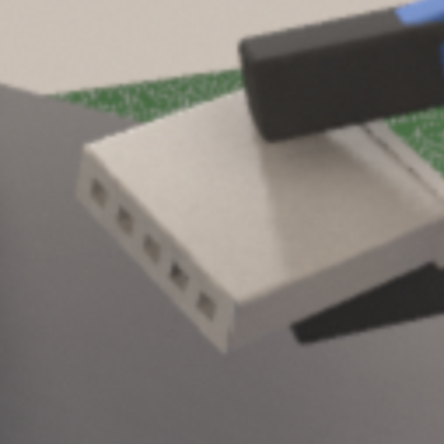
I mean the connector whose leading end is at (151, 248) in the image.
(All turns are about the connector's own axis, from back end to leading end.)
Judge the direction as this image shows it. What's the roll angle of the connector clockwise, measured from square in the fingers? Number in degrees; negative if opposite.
29
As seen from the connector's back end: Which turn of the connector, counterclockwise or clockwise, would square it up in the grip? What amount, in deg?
29° clockwise
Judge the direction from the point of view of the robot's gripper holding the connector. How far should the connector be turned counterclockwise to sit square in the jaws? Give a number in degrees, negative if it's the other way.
-29
